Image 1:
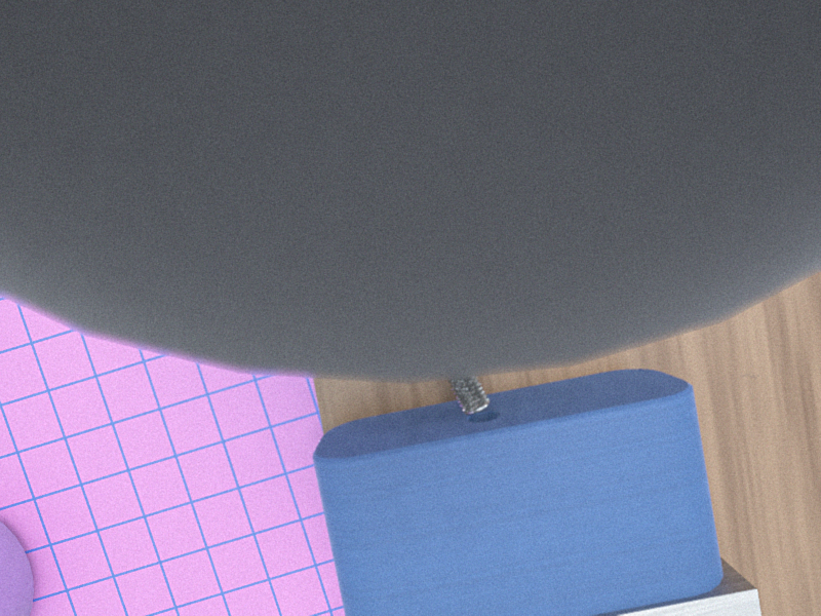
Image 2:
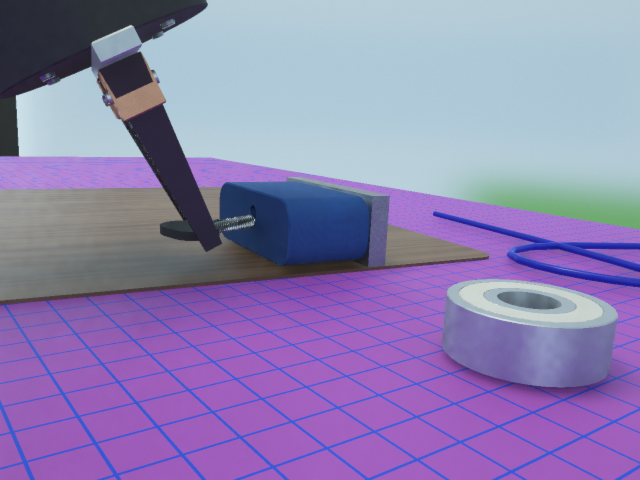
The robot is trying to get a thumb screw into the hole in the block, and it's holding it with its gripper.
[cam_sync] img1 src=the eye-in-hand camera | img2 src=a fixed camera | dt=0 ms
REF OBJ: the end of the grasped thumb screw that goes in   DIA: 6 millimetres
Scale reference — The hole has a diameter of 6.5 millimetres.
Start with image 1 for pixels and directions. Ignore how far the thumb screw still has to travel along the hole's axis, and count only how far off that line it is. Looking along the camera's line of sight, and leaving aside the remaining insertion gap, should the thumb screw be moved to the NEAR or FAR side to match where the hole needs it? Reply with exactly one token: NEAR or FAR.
NEAR
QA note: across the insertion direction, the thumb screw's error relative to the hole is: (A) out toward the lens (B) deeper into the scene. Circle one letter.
B
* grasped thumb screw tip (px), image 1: [477, 408]
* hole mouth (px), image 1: [483, 416]
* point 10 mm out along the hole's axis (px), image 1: [474, 368]
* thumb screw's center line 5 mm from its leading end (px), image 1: [466, 386]
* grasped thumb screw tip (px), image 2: [251, 221]
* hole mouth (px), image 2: [252, 212]
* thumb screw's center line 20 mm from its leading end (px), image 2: [213, 226]
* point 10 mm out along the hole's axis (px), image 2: [231, 213]
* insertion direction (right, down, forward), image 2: [0.87, -0.06, 0.50]
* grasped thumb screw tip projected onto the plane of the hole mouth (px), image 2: [253, 221]
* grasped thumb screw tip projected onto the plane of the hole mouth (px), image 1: [478, 412]
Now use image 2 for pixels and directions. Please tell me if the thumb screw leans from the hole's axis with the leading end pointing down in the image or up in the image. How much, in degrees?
4° up
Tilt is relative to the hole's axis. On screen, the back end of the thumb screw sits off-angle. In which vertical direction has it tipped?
Down
